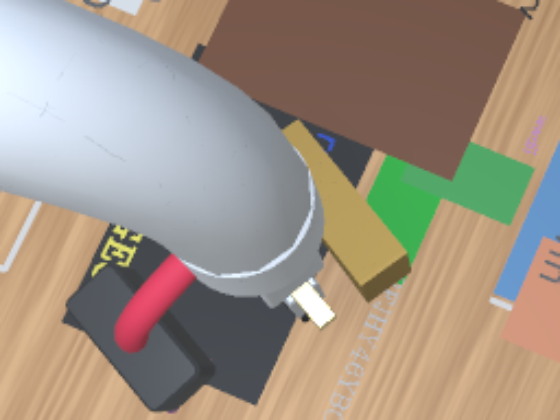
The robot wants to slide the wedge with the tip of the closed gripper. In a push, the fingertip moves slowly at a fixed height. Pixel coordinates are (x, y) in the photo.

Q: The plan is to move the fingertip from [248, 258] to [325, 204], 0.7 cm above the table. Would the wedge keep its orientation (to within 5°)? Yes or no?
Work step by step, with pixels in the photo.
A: In the photo, it goes mostly right.
The center of mass is at [346, 226].
The push's line passes above the center of mass.
Pushing right, above the center of mass, turns it clockwise.
Answer: No
